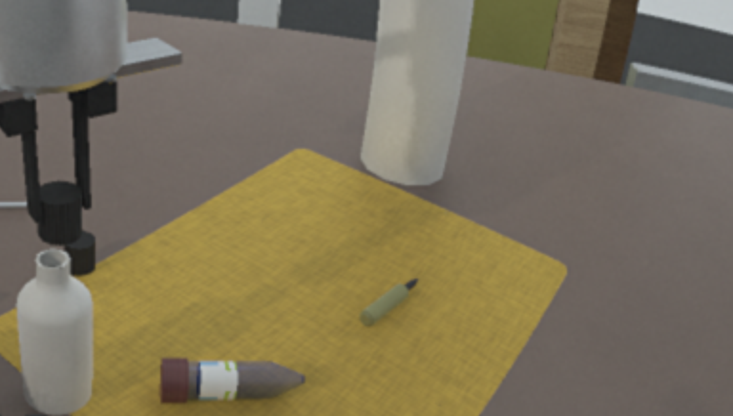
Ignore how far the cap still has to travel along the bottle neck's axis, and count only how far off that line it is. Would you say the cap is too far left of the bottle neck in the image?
No

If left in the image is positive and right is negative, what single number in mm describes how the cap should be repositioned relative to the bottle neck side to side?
+4 mm

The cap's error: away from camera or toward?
Away from the camera.

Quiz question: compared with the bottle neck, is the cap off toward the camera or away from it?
Away from it
